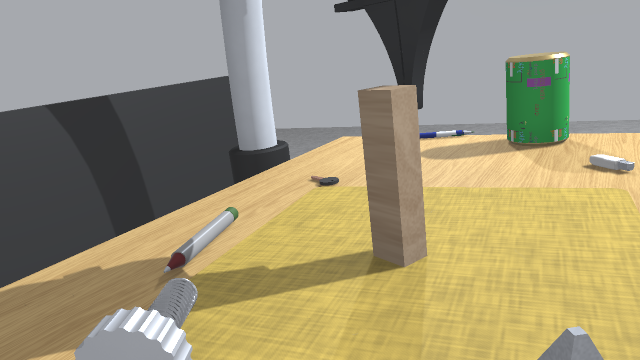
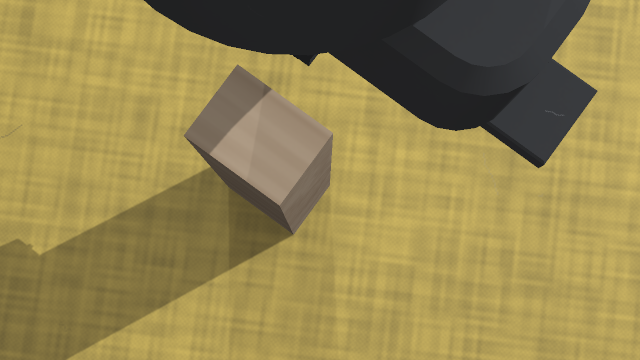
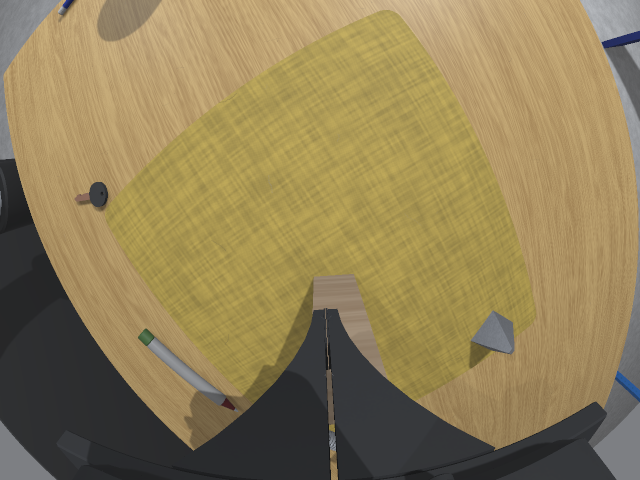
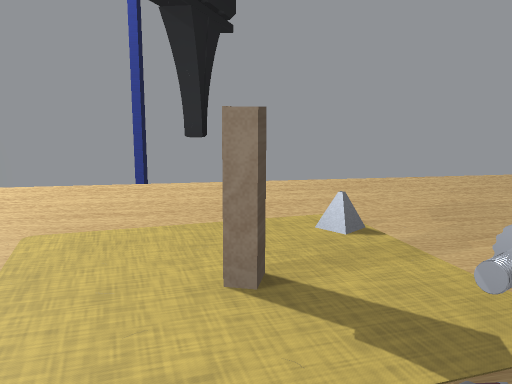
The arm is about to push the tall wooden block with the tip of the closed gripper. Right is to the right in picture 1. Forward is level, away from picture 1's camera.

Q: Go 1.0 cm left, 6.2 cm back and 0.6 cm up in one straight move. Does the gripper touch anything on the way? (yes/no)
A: yes
